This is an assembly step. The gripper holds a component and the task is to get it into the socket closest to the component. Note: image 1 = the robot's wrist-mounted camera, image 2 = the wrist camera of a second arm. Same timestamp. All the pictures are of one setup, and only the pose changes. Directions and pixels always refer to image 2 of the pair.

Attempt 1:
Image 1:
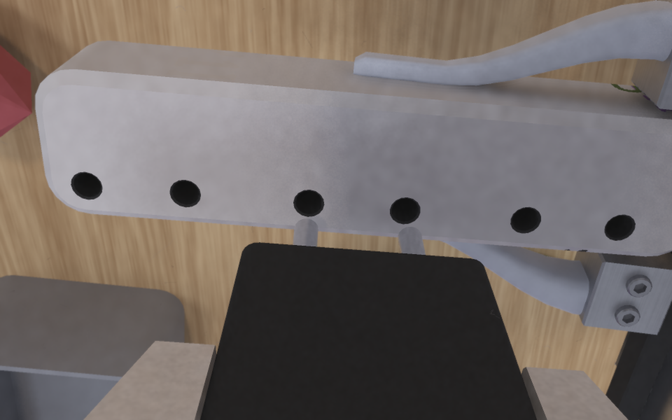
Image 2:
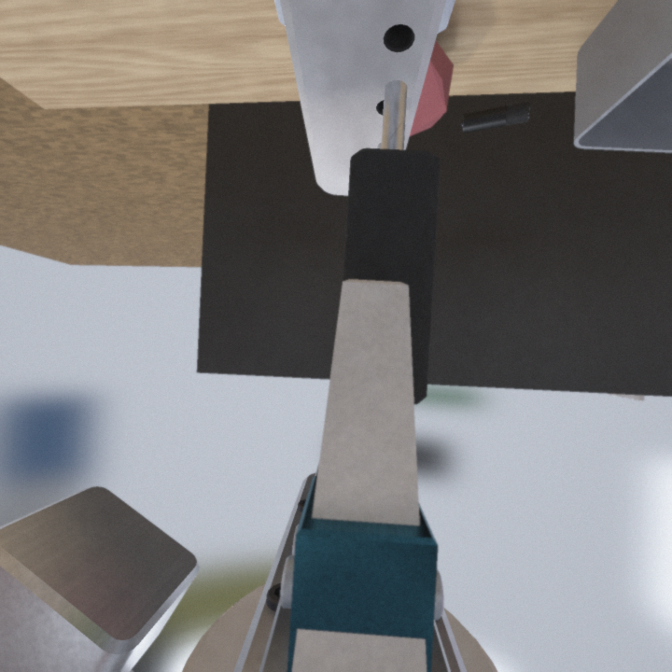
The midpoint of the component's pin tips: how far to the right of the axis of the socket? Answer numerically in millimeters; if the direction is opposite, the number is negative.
0.0
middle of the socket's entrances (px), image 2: x=392, y=77
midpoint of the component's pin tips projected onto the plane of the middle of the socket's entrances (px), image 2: x=392, y=77
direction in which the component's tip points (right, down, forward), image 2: [0.06, -1.00, 0.01]

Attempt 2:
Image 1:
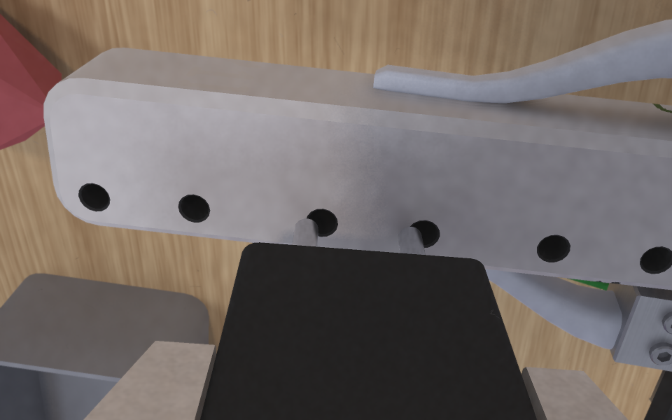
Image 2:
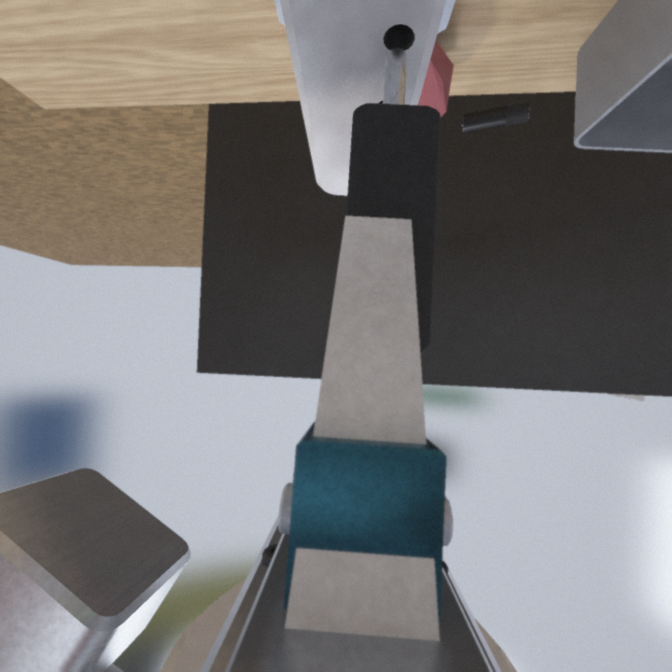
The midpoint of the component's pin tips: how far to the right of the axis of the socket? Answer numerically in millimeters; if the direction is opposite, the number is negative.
-0.2
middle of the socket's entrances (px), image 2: x=392, y=77
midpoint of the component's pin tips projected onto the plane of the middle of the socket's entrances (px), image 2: x=391, y=86
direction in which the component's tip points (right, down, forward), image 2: [0.07, -0.99, 0.08]

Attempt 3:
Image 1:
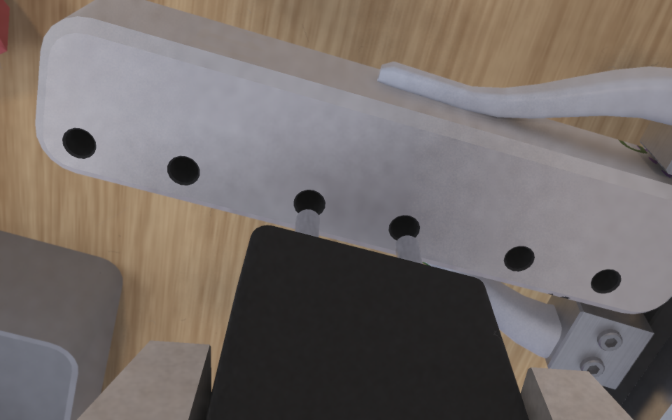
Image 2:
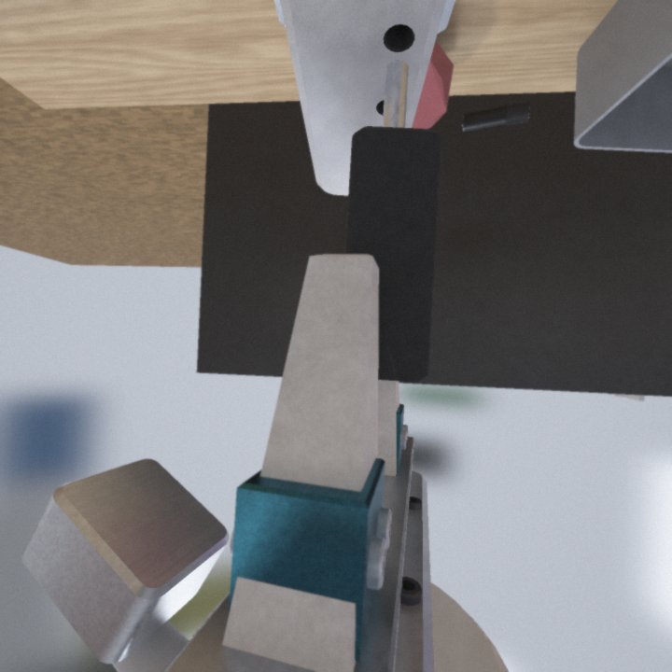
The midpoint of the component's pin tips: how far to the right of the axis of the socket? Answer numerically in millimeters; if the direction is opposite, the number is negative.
0.0
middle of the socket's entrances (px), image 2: x=392, y=77
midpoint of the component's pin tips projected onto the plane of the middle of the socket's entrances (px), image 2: x=393, y=77
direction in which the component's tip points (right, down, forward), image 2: [0.06, -1.00, 0.01]

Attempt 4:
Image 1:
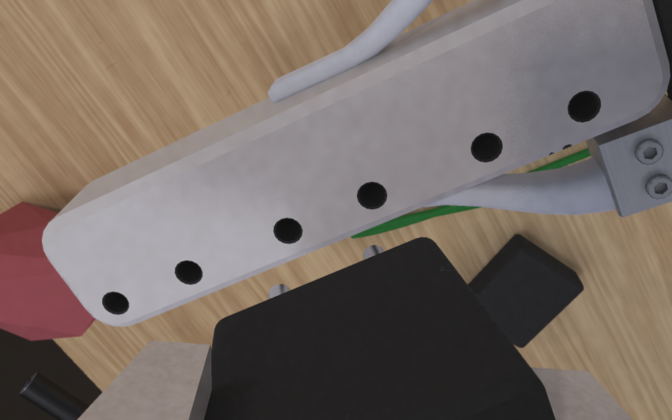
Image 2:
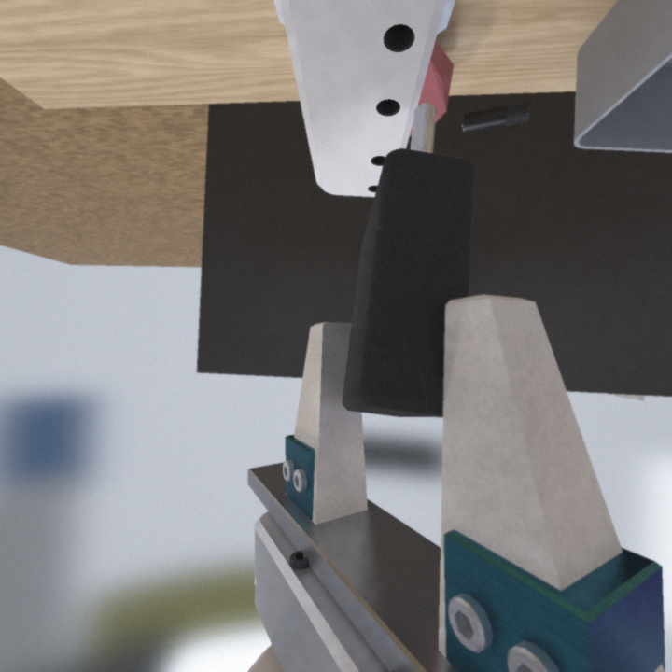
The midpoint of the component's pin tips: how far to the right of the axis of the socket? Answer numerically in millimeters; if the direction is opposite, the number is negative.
5.2
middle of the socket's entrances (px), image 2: x=392, y=77
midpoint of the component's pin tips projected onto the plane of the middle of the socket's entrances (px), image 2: x=415, y=87
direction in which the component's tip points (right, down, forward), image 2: [0.12, -0.97, 0.21]

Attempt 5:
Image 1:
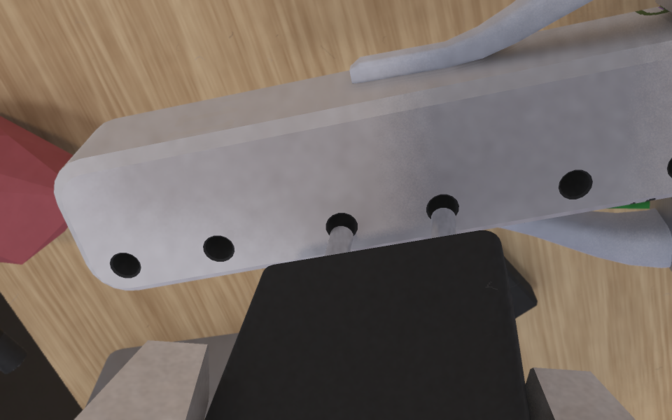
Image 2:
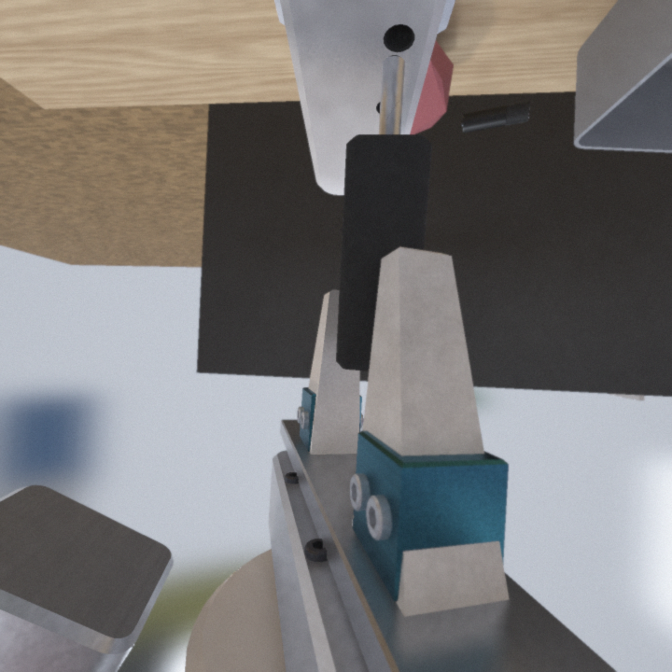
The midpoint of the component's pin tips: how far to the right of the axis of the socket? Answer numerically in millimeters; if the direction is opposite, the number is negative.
0.0
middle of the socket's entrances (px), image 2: x=392, y=77
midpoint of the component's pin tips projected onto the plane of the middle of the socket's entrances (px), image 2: x=393, y=78
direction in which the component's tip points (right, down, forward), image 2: [0.05, -0.99, -0.12]

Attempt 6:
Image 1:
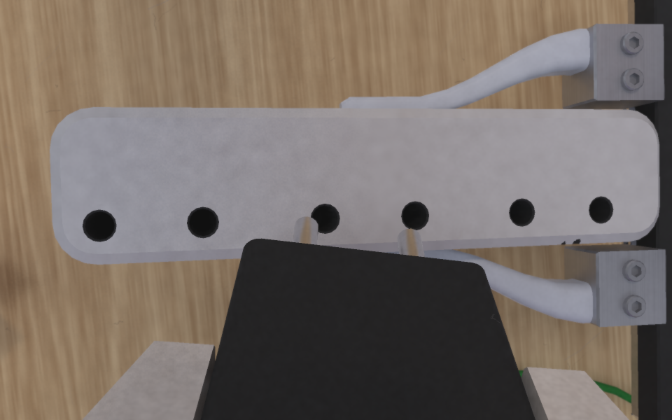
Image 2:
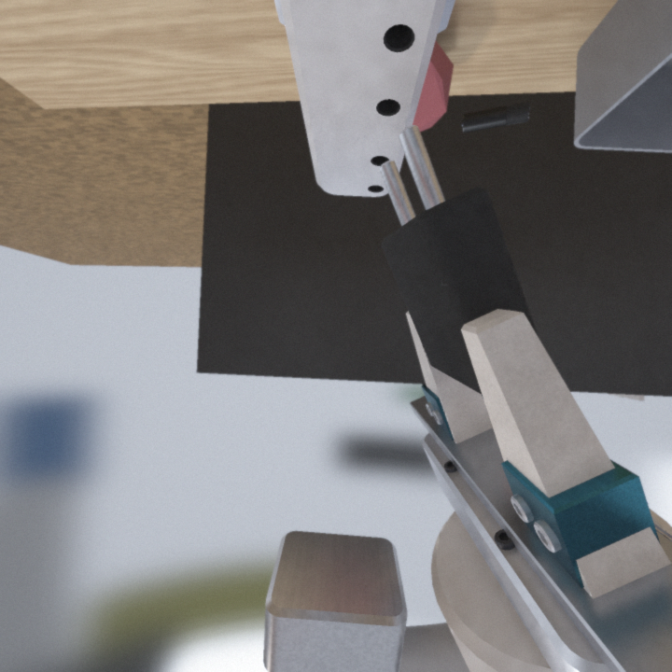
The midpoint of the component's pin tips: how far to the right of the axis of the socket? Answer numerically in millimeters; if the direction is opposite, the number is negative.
1.5
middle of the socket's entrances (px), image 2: x=392, y=77
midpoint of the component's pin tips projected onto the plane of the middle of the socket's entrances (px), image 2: x=398, y=97
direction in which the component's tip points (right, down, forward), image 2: [-0.41, -0.89, -0.18]
